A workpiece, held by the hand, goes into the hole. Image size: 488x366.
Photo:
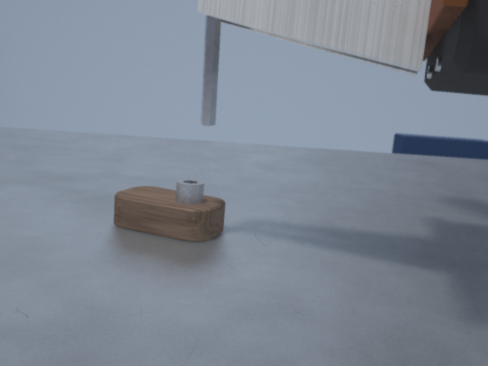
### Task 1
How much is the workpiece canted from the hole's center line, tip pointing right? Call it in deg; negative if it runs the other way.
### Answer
1.2

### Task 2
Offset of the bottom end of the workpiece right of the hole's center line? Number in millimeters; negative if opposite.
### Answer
6

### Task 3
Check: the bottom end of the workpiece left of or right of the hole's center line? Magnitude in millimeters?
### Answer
Right, 6 mm

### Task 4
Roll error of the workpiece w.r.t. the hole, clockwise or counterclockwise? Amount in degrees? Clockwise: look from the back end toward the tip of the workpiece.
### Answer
Hard to tell from this view: somewhere between 2.0 deg clockwise and 29.0 deg counterclockwise. I'd look again from closer, or from another side.

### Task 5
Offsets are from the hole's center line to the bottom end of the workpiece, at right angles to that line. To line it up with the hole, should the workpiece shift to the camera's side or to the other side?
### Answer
the other side

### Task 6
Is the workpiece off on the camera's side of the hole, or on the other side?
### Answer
the camera's side

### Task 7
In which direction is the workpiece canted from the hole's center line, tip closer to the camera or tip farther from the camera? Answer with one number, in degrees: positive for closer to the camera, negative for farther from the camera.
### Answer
-3.3
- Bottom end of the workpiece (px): (207, 124)
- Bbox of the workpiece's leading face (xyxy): [200, 123, 215, 126]
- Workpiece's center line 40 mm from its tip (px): (212, 25)
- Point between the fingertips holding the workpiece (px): (204, 9)
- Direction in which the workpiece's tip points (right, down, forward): [-0.07, 0.97, 0.25]
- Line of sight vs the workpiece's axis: 81.3 deg
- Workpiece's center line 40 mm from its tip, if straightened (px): (215, 26)
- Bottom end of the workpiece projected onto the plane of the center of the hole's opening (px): (203, 186)
